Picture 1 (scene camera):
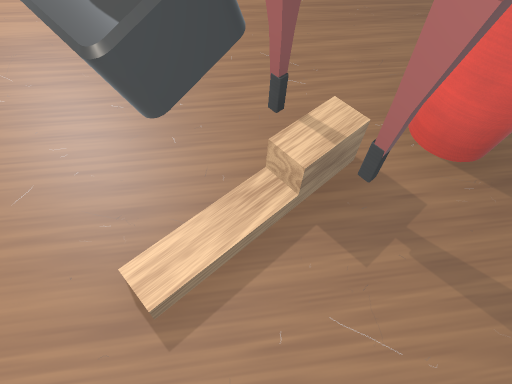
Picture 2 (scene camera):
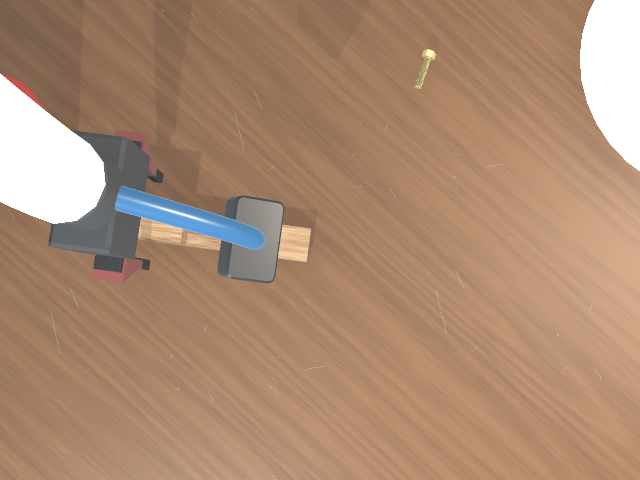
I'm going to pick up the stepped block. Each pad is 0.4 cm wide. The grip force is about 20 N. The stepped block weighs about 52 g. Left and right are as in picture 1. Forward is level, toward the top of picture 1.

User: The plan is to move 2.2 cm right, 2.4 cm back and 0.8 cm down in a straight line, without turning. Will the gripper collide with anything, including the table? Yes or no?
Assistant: Yes
